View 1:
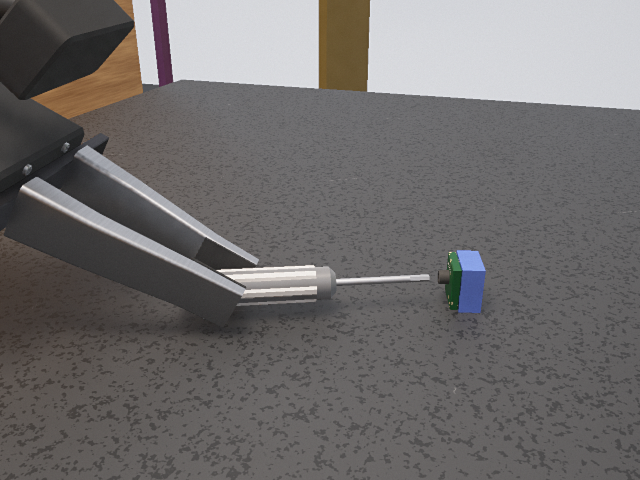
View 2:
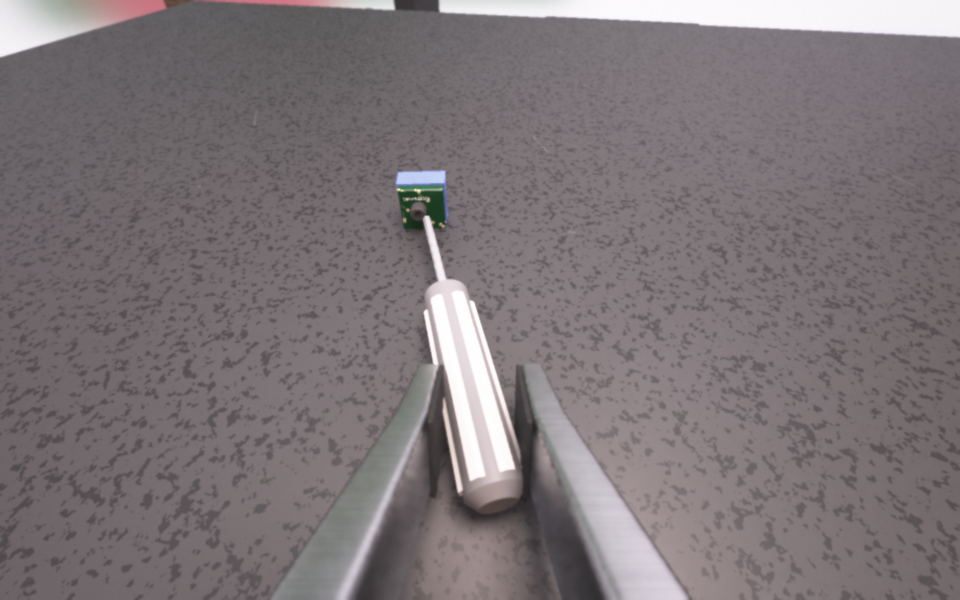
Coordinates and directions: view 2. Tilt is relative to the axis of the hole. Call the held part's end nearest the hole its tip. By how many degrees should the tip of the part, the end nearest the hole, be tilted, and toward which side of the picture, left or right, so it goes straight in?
10° to the right

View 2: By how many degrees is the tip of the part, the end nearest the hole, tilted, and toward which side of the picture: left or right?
10° to the left

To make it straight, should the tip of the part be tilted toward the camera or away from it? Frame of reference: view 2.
The tip should be tilted 2° toward the camera.

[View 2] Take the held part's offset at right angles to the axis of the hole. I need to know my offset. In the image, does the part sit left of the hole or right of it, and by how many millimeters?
Right of it, 4 mm

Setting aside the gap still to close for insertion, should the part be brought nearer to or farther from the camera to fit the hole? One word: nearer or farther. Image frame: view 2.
farther

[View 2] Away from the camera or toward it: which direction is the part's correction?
Away from the camera.
